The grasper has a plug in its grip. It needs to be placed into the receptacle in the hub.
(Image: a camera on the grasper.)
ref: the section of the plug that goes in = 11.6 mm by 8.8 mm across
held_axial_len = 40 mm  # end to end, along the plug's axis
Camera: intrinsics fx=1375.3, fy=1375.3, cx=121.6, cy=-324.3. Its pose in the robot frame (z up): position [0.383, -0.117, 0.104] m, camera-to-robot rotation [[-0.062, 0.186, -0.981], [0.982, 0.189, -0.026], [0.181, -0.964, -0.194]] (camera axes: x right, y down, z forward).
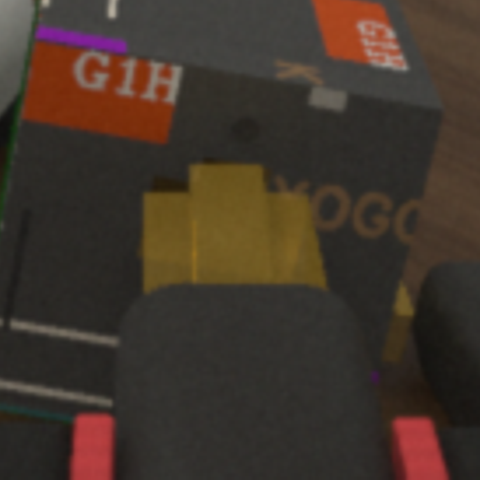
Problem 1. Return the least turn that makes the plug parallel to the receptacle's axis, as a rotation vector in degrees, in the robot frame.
[0, 0, 0]
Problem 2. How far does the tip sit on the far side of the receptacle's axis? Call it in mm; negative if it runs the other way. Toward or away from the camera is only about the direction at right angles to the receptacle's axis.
-2.7
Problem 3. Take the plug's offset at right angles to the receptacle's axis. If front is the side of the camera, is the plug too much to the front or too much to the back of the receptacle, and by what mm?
Too much to the front, 2.7 mm.
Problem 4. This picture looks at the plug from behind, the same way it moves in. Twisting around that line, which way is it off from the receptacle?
Counterclockwise.
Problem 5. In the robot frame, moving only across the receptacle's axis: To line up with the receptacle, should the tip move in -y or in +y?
+y
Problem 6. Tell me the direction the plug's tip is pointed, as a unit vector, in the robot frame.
[-1.00, -0.05, 0.00]
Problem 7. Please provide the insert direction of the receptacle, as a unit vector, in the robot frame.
[-1.00, -0.05, 0.00]
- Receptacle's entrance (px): [223, 229]
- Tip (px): [224, 233]
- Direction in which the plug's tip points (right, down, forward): [0.02, -0.19, 0.98]
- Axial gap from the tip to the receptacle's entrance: 4.5 mm
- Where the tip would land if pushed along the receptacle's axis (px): [220, 197]
